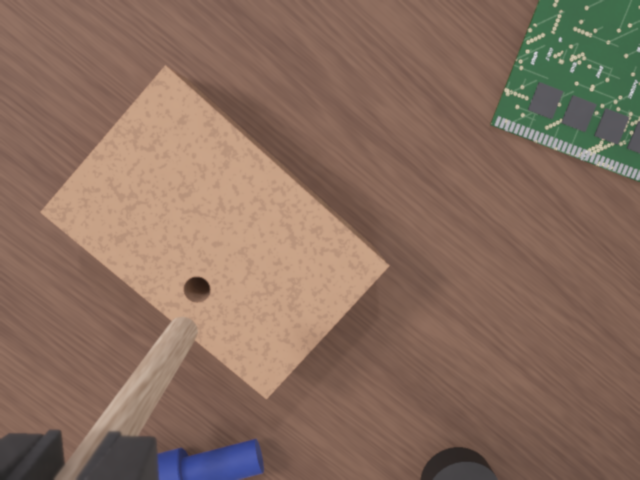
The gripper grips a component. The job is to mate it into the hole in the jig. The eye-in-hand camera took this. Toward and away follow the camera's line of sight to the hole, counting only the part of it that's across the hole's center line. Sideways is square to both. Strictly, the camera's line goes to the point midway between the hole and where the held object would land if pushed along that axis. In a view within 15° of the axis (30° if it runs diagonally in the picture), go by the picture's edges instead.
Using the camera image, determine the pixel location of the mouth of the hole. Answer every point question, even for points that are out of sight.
(197, 289)

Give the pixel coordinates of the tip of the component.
(183, 330)

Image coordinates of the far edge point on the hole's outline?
(190, 300)

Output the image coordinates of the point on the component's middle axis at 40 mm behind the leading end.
(132, 405)

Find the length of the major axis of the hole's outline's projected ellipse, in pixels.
27 px

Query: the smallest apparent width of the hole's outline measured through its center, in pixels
26 px

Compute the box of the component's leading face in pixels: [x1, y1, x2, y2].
[168, 316, 197, 344]

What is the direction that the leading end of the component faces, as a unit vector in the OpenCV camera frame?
[0.04, -0.24, 0.97]

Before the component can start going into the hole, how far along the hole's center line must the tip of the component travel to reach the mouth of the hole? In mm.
44.9 mm

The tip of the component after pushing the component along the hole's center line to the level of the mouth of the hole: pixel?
(205, 290)

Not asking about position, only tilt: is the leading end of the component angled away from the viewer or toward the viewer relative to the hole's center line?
Toward

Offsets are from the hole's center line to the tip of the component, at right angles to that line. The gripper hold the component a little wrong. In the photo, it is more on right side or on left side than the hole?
Right side

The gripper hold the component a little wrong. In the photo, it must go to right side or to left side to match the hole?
Left side
